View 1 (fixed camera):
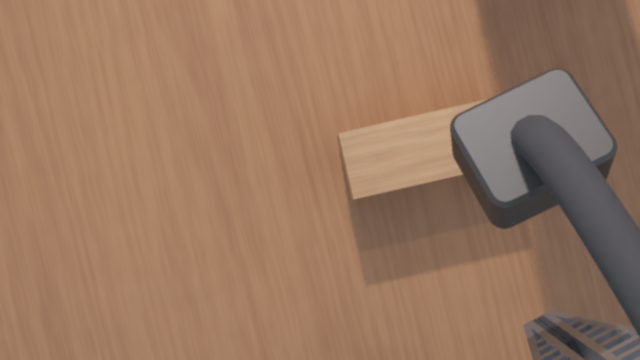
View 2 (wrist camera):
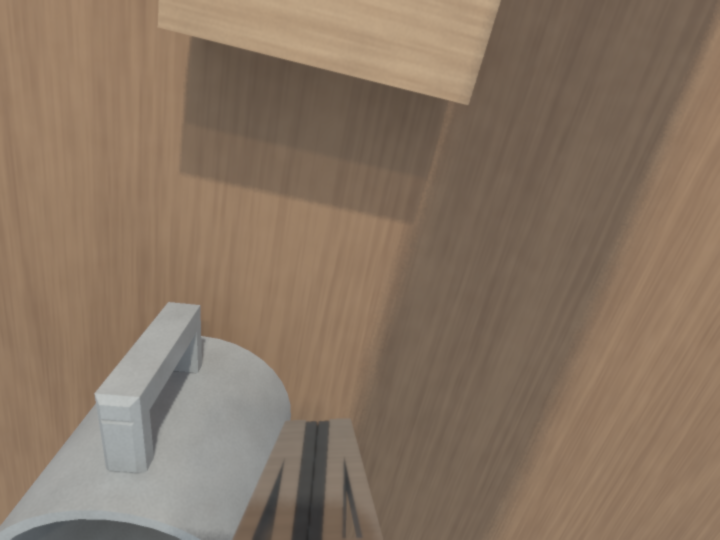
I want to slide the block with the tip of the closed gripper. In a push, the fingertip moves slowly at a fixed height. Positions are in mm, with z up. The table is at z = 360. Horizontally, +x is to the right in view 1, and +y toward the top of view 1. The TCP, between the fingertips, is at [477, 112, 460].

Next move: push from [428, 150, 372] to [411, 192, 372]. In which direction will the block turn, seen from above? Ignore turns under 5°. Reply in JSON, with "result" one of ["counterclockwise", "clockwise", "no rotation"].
{"result": "clockwise"}
